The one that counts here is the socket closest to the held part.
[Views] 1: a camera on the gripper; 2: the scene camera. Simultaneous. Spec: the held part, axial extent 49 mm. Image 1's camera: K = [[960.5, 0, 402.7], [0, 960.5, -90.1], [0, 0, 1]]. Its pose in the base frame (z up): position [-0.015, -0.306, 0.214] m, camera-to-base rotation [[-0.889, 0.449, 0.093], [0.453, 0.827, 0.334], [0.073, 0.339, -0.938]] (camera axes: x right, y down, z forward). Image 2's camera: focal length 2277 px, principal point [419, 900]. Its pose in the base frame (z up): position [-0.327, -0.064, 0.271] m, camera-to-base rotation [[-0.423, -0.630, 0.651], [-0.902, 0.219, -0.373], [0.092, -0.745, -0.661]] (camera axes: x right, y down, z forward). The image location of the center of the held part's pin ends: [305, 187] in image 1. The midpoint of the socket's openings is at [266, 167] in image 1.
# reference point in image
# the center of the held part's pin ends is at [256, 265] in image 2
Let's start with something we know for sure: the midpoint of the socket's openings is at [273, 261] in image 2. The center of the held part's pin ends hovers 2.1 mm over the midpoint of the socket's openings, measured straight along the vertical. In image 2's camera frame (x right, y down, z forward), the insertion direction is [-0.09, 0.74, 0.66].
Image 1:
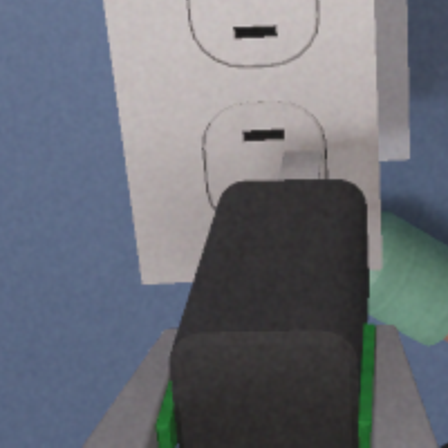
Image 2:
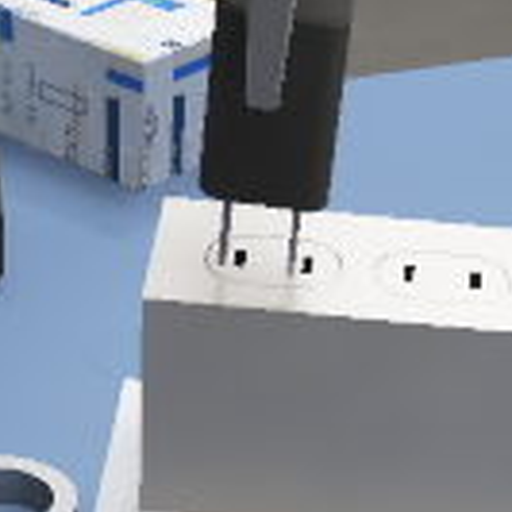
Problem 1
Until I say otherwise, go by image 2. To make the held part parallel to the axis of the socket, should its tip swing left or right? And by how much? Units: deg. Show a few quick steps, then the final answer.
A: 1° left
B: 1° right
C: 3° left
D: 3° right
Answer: Tip at [256, 265]
20 mm back along its center line: [268, 159]
If it were straight, that would be at [261, 161]
The difference has a component of 6.6 px right
At about 5.57 px/mm, that's 6.6 / 5.57 = 1.2 mm
Its rear end leans asin(1.2 / 20) = 3° that way, so its tip points left
So: D

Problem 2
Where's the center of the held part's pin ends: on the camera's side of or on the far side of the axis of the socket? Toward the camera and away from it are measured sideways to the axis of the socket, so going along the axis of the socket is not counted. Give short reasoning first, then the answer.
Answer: Image 2: tip at [256, 265], socket at [273, 261]
Image 1: tip at [305, 187], socket at [266, 167]
Let g be the gap along the axis, d the offset away from image 2's camera, and s the offset to the right in image 2
s ≈ -3.2 mm
In image 2 it looks -0.9 mm out along the axis: 0.9 g + 0.44 d = -0.9
In image 1 it looks 6.9 mm across the axis (right is positive): -0.98 d - 0.19 s = 6.9
Solving: g = 2.1 mm, d = -6.4 mm
So: camera's side

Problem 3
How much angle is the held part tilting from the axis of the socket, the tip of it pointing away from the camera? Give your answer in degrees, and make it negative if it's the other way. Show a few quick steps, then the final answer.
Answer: Tip at [256, 265]
20 mm back along its center line: [268, 159]
If it were straight, that would be at [261, 161]
The difference has a component of 3.2 px away from the camera
At about 2.35 px/mm, that's 3.2 / 2.35 = 1.4 mm
Its rear end leans asin(1.4 / 20) = 4° that way, so its tip points towards the camera
So: -4

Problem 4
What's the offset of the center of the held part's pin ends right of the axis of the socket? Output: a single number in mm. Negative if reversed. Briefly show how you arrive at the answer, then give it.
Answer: Tip at [256, 265], socket at [273, 261]
Gap along the axis ≈ 2.1 mm
Pushed straight in, it lands at [255, 275]
Its miss has a component of 17.2 px left
Scale that way ≈ 5.36 px/mm
Offset = 17.2 / 5.36 = 3.2 mm
So: -3.2
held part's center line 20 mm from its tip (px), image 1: [292, 262]
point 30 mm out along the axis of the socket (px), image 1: [253, 293]
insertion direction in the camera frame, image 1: [-0.07, -0.34, 0.94]
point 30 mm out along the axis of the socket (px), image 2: [282, 106]
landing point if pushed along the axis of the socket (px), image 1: [305, 179]

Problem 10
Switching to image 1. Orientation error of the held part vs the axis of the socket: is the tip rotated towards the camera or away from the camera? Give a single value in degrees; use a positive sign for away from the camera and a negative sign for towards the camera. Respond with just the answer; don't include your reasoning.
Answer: 3
